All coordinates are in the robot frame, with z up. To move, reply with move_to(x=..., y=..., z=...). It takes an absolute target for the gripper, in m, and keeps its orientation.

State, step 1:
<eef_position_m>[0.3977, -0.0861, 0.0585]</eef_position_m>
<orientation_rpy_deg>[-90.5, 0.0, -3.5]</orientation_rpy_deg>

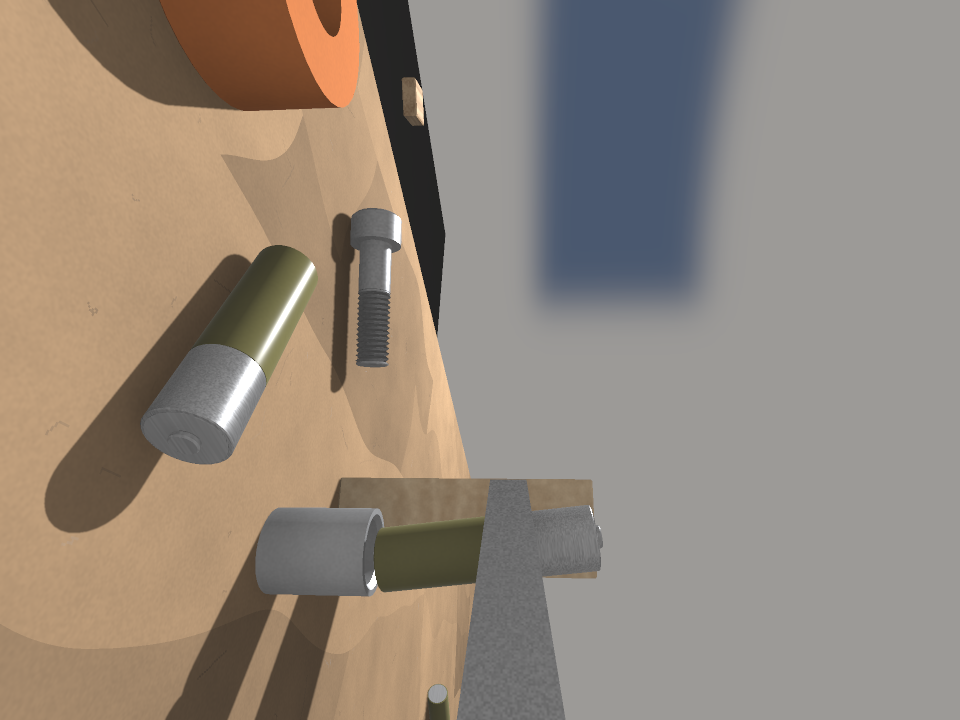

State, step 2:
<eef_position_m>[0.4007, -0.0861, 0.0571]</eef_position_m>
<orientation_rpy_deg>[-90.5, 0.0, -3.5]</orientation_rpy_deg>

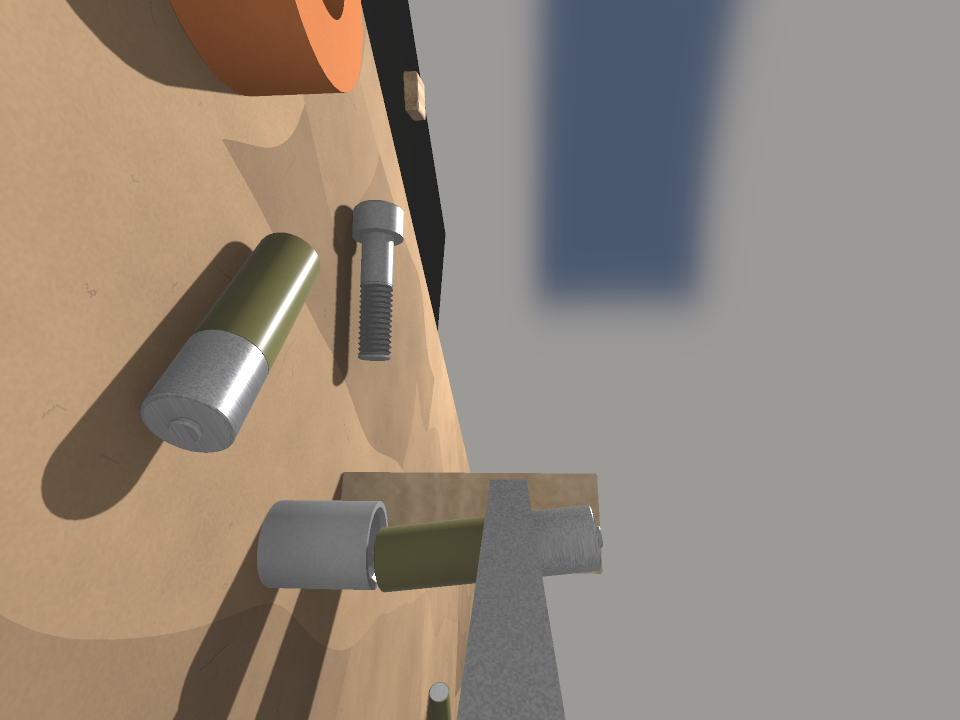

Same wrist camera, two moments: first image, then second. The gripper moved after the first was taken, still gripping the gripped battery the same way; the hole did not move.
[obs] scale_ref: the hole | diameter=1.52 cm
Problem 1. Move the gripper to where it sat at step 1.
move_to(x=0.3977, y=-0.0861, z=0.0585)
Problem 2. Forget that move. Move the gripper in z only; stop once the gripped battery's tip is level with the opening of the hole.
move_to(x=0.4007, y=-0.0861, z=0.0550)
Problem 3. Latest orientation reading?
[-90.5, 0.0, -3.5]
